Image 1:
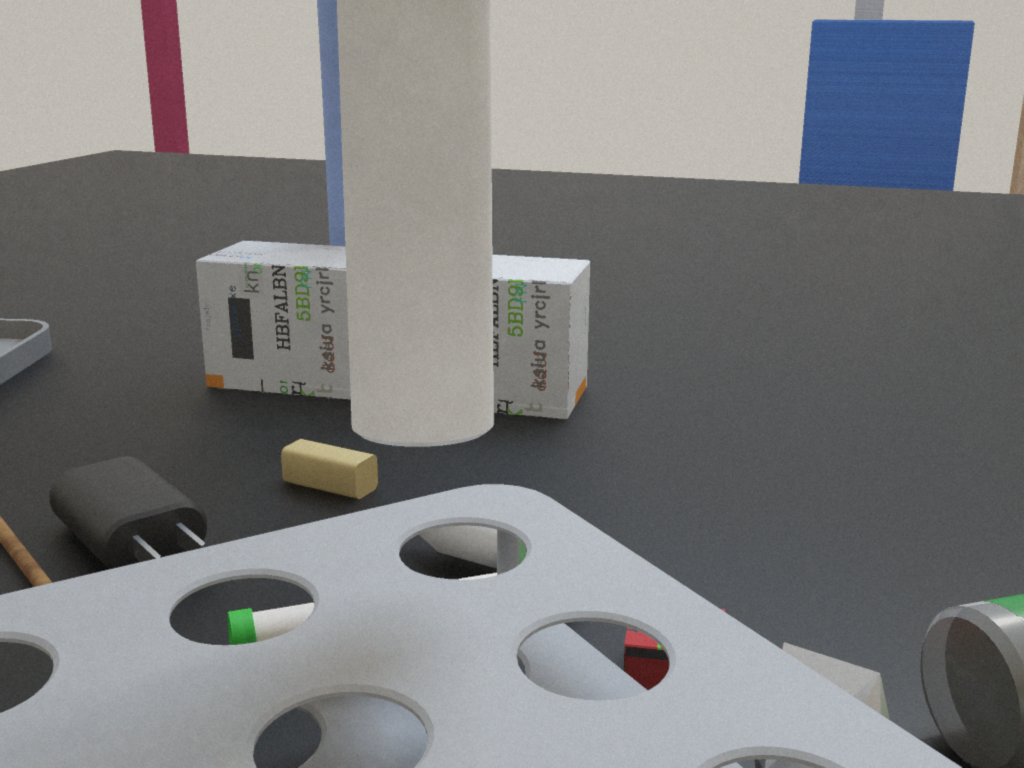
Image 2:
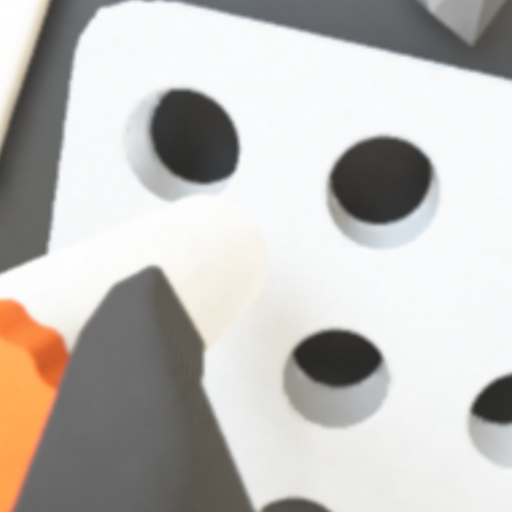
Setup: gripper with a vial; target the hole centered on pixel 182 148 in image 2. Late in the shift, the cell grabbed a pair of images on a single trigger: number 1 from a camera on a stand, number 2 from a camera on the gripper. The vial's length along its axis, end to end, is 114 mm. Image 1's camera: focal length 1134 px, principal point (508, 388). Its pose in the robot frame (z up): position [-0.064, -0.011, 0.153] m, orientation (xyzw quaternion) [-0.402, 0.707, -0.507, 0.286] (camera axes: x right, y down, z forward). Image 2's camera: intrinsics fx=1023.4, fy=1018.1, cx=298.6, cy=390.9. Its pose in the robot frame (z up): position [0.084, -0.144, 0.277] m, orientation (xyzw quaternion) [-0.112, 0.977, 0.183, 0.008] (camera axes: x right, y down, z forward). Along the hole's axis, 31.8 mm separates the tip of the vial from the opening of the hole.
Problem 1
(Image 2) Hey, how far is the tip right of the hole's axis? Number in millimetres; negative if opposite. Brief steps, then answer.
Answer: Tip at (207, 258), hole at (182, 148)
Gap along the axis ≈ 31.8 mm
Pushed straight in, it lands at (227, 225)
Its miss has a component of 42.1 px right
Scale that way ≈ 4.49 px/mm
Offset = 42.1 / 4.49 = 9.4 mm
=> 9.4
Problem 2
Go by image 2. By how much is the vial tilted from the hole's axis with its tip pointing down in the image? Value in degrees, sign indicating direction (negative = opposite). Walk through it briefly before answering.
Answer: Tip at (207, 258)
50 mm back along its center line: (130, 312)
If it were straight, that would be at (160, 336)
The difference has a component of 23.0 px up in the image
At about 6.41 px/mm, that's 23.0 / 6.41 = 3.6 mm
Its back end leans asin(3.6 / 50) = 4° that way, so its tip points down in the image
=> 4
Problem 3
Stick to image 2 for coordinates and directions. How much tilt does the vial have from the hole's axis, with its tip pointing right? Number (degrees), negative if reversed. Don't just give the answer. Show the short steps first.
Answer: Tip at (207, 258)
50 mm back along its center line: (130, 312)
If it were straight, that would be at (160, 336)
The difference has a component of 29.4 px left
At about 6.65 px/mm, that's 29.4 / 6.65 = 4.4 mm
Its back end leans asin(4.4 / 50) = 5° that way, so its tip points right
=> 5
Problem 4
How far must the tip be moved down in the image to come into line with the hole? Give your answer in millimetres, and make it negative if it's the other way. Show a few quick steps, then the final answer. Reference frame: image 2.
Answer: Tip at (207, 258), hole at (182, 148)
Gap along the axis ≈ 31.8 mm
Pushed straight in, it lands at (227, 225)
Its miss has a component of 76.9 px down in the image
Scale that way ≈ 4.53 px/mm
Offset = 76.9 / 4.53 = 17.0 mm
=> -17.0
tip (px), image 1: (423, 429)
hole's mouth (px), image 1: (462, 546)
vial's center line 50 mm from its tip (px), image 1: (416, 135)
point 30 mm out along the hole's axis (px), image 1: (461, 404)
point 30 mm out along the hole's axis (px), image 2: (157, 169)
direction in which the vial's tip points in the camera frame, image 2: [0.14, -0.28, 0.95]
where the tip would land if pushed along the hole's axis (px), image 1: (426, 592)
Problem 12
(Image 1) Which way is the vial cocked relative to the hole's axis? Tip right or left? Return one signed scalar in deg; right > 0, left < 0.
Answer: 0
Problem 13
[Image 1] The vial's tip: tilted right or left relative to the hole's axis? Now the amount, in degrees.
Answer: 0°
